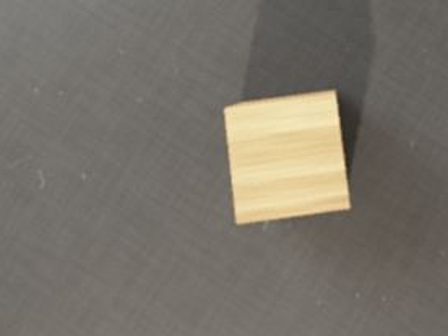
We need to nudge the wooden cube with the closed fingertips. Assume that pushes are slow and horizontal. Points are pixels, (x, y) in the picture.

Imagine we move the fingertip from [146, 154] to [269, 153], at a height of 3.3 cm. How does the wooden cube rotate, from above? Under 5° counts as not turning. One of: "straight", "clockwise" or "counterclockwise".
straight
